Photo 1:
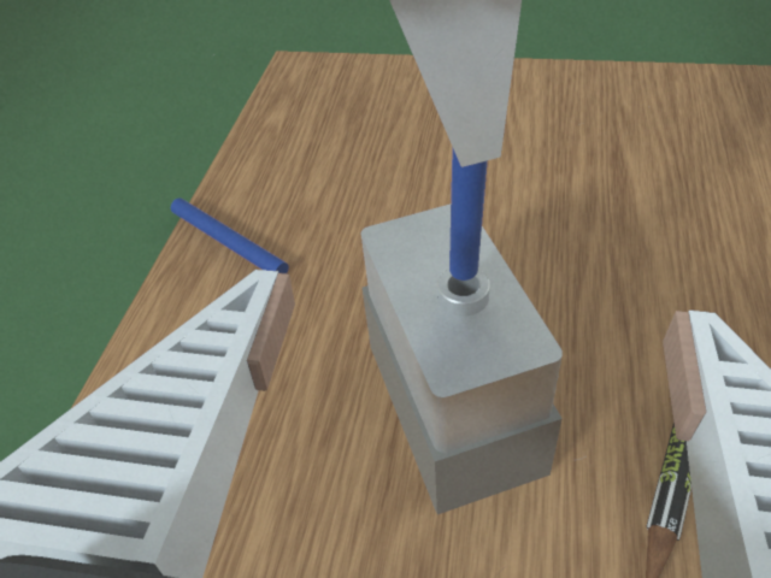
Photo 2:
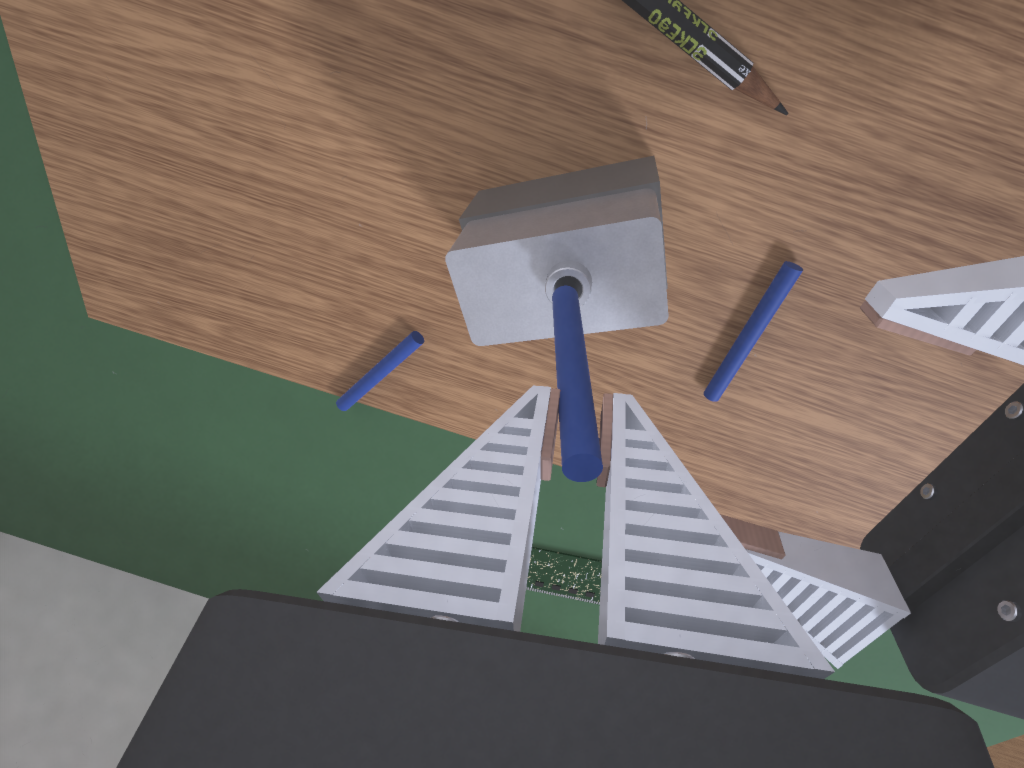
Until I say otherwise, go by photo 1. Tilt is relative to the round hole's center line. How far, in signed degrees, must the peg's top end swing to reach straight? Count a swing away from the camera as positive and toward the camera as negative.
+7°
